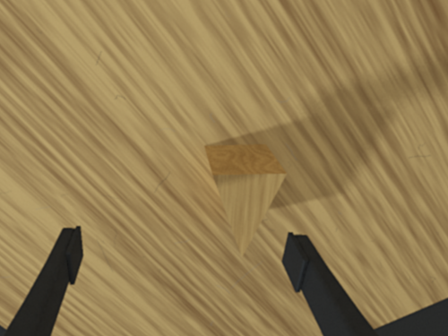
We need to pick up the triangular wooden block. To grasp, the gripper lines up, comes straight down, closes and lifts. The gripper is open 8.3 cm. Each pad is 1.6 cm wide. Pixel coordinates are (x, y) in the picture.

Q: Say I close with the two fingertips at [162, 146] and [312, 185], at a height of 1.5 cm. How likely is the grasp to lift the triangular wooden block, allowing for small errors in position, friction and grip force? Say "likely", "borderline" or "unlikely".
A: likely
